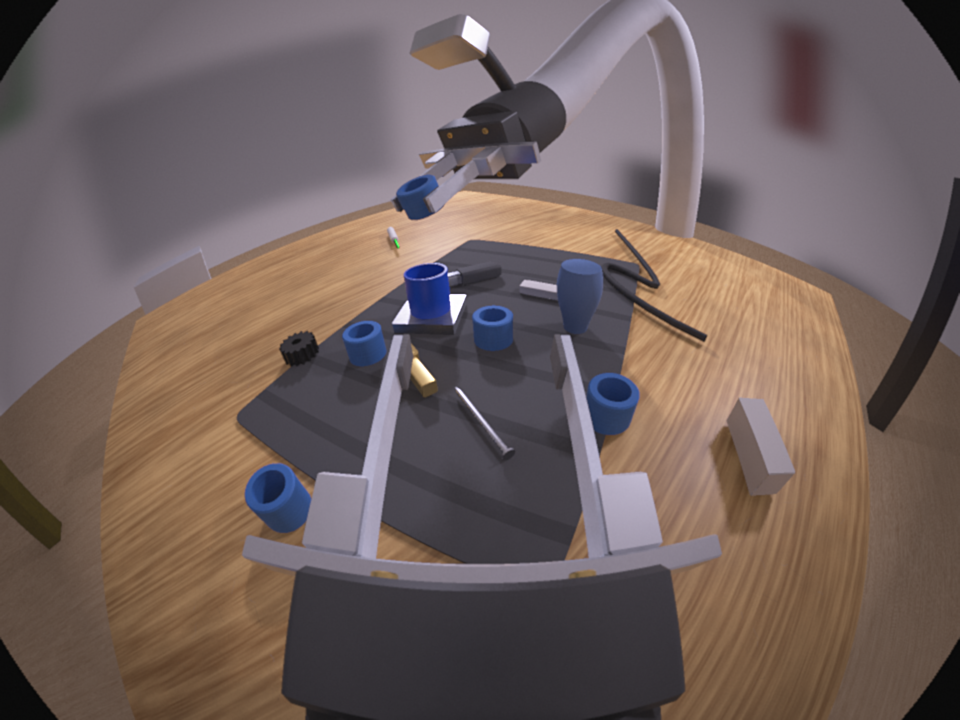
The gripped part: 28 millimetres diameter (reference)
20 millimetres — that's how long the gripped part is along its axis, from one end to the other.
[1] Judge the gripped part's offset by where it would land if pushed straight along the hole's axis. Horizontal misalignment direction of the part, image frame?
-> right
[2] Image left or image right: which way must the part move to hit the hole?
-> Image left
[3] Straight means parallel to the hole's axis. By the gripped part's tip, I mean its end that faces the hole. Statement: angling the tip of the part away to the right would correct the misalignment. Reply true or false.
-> false
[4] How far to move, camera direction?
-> 5.3 mm away from the camera.
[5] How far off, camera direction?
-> 5.3 mm too close to the camera.
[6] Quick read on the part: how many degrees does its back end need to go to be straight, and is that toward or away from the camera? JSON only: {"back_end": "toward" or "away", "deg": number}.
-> {"back_end": "away", "deg": 13}
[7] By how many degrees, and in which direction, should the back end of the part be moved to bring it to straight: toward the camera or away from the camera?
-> 13°, away from the camera
